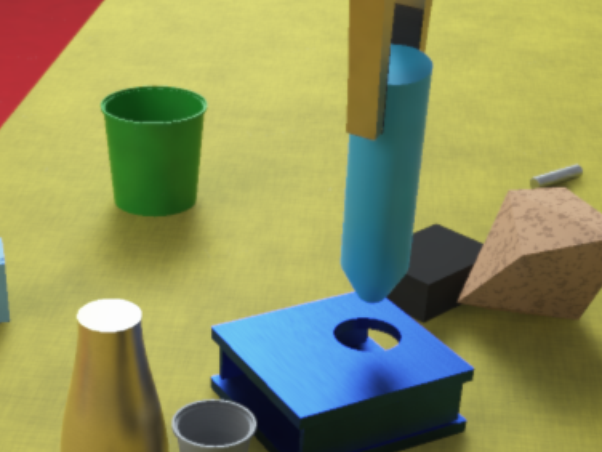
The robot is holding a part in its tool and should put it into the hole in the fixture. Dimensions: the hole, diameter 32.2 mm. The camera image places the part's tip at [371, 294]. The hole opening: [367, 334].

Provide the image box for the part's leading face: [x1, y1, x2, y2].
[357, 285, 386, 303]

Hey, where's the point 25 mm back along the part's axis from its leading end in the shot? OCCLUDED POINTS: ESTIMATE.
[375, 251]

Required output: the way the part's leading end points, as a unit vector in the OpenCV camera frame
[0.03, 0.72, 0.70]

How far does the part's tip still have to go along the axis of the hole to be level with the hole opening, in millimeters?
21.7 mm

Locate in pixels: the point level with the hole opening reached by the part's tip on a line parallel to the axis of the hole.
[367, 334]

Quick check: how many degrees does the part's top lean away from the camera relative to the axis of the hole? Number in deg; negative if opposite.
-12

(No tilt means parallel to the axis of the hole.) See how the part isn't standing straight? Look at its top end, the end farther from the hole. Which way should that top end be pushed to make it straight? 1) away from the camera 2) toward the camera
1
